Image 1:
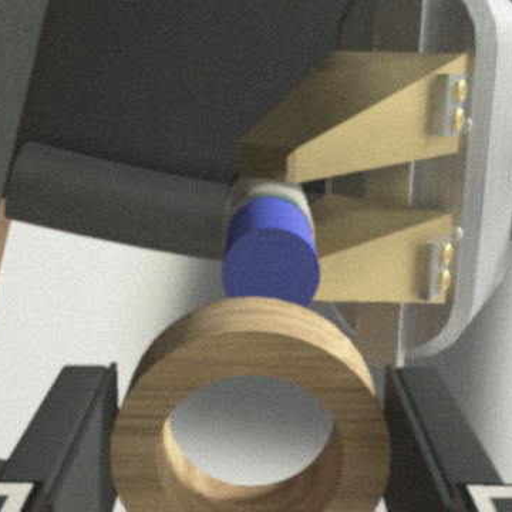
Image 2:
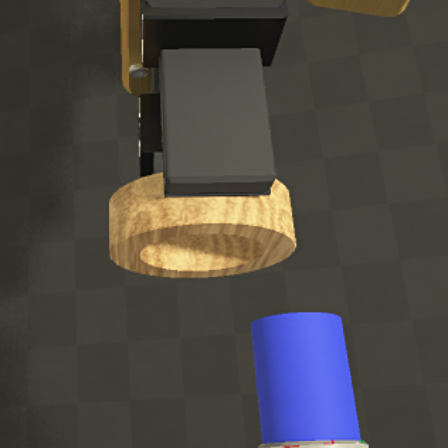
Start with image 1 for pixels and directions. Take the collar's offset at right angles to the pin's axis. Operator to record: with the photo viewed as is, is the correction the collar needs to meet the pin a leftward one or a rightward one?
Rightward
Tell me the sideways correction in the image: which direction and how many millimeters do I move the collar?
Right, 3.6 mm
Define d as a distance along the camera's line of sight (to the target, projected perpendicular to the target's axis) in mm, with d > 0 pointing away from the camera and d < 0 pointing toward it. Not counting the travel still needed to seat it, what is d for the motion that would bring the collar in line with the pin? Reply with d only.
-16.1
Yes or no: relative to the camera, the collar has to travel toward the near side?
Yes
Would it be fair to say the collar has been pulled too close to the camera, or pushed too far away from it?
pushed
